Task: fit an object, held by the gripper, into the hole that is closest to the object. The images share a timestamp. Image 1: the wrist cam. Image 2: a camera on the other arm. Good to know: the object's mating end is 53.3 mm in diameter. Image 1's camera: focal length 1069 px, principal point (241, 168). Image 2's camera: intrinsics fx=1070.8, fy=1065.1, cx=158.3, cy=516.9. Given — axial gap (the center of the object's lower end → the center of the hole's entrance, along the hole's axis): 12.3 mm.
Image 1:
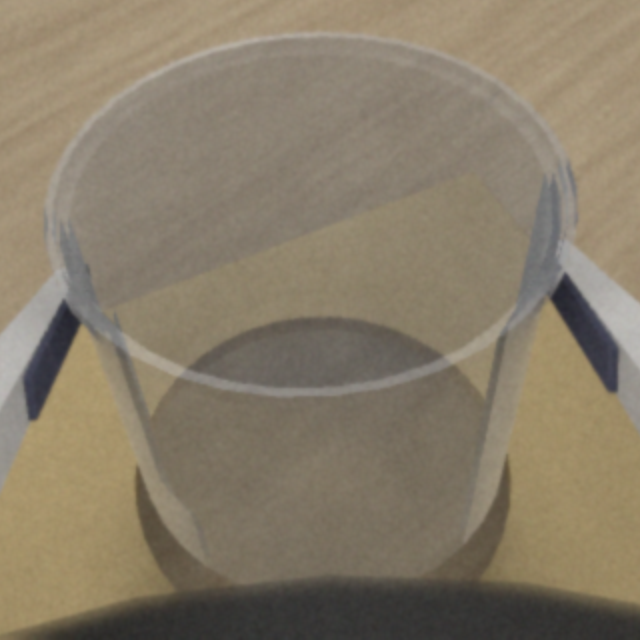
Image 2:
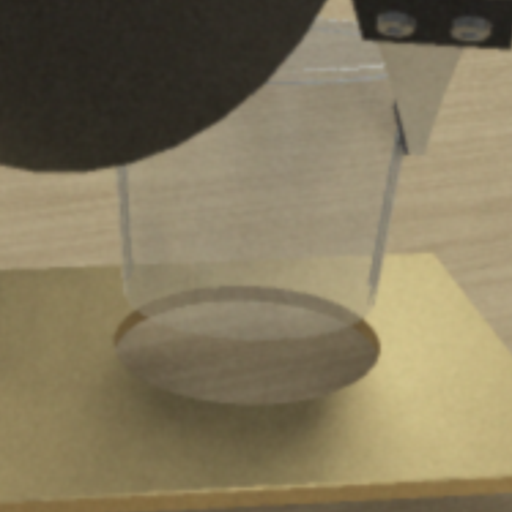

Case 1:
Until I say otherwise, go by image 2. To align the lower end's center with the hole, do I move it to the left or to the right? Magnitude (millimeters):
left, 0.1 mm

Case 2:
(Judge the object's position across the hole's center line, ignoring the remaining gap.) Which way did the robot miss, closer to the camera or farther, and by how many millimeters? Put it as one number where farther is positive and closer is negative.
-1.3 mm

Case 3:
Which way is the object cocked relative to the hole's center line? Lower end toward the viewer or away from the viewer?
toward
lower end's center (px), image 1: (319, 428)
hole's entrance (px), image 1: (319, 464)
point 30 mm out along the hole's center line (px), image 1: (311, 349)
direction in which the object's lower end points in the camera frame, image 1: [0.08, 0.75, 0.66]
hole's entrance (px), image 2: (246, 339)
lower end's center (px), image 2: (248, 289)
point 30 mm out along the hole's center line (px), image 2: (252, 205)
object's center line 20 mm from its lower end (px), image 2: (254, 195)
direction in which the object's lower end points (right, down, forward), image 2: [-0.01, 0.84, 0.55]
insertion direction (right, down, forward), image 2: [0.01, 0.81, 0.58]
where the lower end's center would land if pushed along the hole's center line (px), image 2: (246, 341)
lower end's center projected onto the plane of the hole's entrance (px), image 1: (322, 471)
